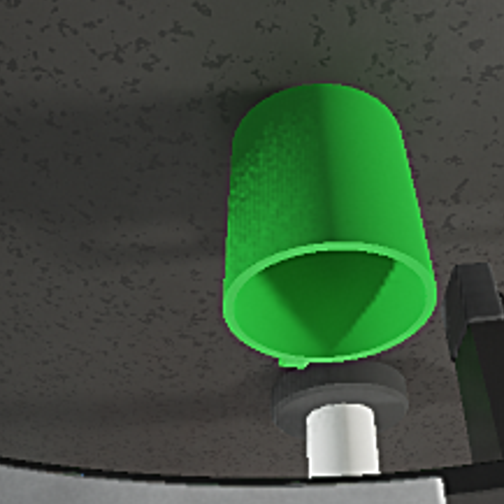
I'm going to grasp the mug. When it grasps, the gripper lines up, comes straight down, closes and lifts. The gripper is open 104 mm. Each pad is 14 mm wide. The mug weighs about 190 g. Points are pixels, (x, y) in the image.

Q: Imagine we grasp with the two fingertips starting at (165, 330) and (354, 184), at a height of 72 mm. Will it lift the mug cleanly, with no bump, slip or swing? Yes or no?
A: No
